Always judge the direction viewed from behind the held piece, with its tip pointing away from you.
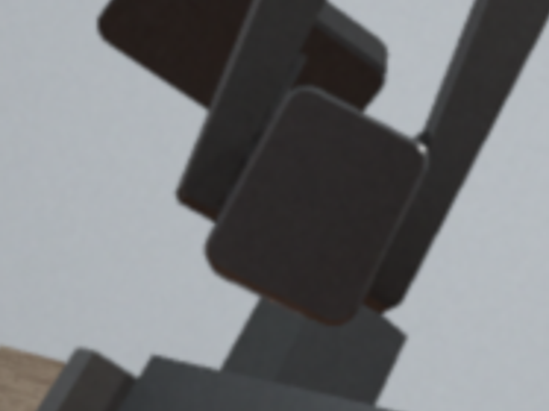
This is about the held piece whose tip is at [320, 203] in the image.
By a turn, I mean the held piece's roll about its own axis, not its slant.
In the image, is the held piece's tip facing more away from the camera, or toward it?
toward
